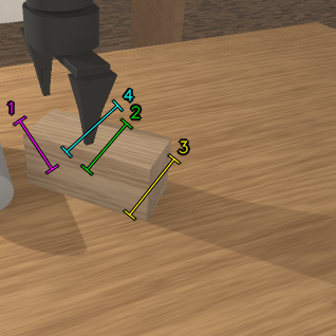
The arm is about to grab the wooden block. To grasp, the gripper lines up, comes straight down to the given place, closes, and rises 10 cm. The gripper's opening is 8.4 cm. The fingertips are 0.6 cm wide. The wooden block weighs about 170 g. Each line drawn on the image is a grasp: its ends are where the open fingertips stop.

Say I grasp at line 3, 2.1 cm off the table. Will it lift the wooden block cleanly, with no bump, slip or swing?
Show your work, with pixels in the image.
Open fingertips: [129, 214] and [174, 159]
Way in: clear.
The fingers overlap it by 3.1 cm from their tips.
Width at the pads: 4.8 cm
Once gripped, the pads press on it head-on.
Weight: about 170 g
Center of mass: [96, 161], 5.5 cm horizontally from the middle of where it's gripped
The pads can hold that.
Answer: Yes
